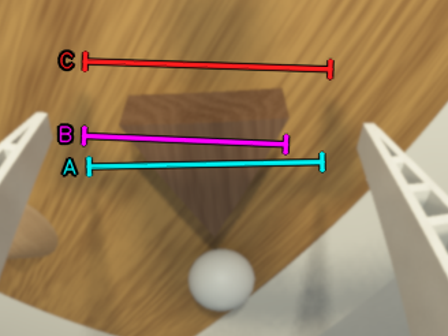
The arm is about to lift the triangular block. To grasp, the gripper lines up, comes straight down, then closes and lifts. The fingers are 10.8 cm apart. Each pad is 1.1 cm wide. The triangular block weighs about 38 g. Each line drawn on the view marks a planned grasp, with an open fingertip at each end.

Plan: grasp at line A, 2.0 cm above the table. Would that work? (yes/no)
yes
